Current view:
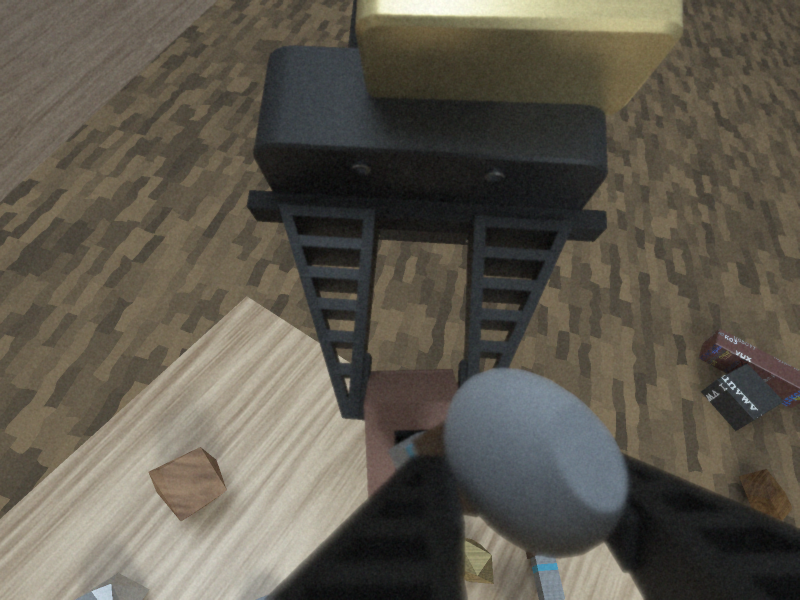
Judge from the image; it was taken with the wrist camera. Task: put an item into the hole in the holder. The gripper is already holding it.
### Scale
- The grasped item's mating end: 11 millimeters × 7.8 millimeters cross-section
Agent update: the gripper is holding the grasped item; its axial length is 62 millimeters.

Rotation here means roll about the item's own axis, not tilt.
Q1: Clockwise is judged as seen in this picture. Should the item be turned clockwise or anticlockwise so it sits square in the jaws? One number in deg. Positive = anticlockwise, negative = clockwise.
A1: -27
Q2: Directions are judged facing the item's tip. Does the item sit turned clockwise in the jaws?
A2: yes
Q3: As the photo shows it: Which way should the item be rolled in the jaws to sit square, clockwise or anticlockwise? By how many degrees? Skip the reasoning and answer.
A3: clockwise, 27°
